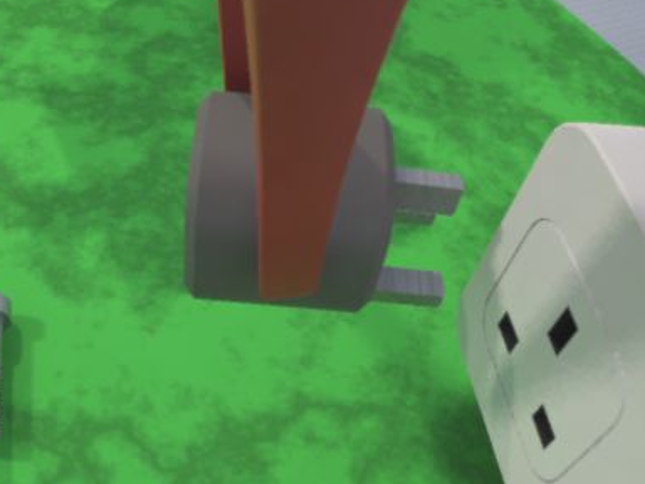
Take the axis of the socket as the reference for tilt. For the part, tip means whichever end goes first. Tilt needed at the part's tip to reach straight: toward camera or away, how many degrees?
Away, 11°

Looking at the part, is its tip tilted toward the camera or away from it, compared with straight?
toward

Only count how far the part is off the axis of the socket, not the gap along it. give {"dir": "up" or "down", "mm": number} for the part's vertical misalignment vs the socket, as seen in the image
{"dir": "up", "mm": 27.3}

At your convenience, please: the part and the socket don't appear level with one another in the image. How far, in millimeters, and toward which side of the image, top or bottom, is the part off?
Toward the top, 27.3 mm

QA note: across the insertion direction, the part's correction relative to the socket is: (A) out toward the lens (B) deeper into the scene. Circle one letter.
A

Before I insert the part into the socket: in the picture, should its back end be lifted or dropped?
Dropped

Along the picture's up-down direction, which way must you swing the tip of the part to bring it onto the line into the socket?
Upward
